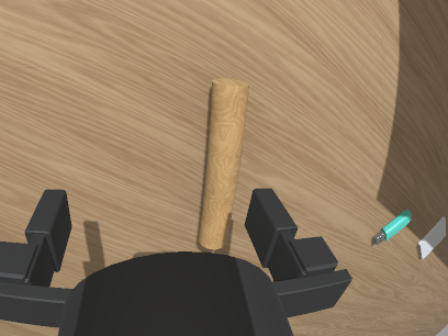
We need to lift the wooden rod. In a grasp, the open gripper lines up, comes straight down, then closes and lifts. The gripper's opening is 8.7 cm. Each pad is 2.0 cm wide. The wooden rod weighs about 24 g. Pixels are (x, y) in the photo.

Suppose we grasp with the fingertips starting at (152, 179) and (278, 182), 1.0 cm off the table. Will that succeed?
Yes
